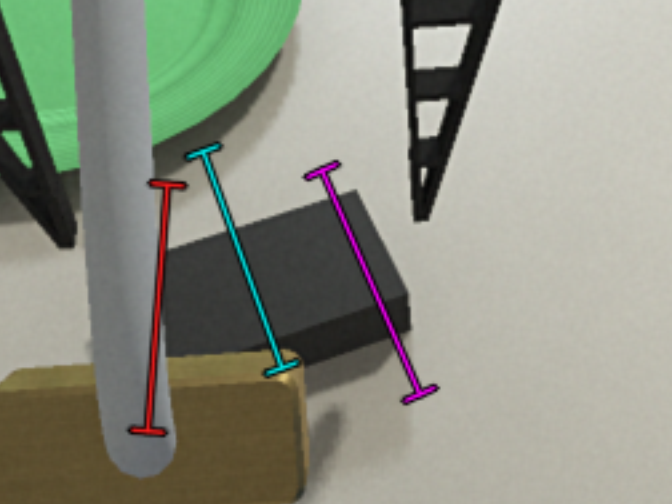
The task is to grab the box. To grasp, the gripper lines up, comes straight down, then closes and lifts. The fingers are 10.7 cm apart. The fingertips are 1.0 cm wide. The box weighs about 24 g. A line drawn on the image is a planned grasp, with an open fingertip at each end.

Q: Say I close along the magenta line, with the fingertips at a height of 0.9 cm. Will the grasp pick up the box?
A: Yes
